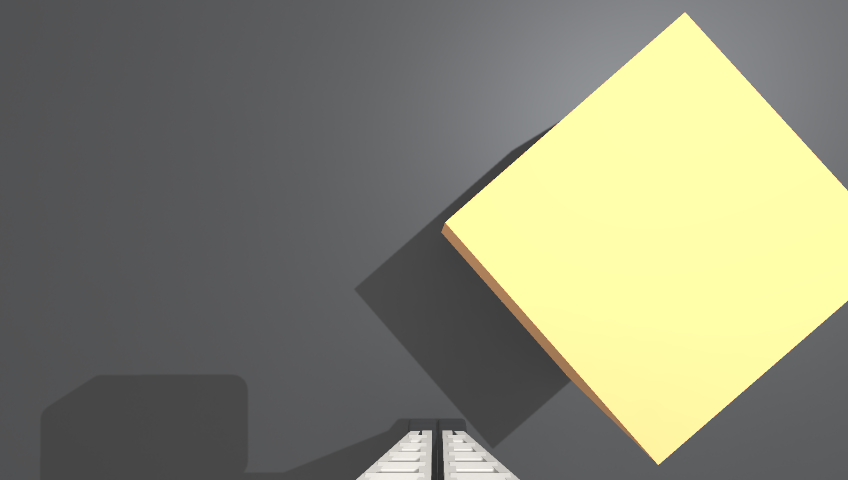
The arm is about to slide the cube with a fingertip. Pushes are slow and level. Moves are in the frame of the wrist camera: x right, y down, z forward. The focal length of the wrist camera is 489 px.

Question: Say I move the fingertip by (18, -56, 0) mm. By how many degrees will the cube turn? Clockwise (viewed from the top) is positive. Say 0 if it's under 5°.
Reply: 15

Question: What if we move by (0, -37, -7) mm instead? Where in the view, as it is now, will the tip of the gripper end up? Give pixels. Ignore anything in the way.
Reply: (437, 309)
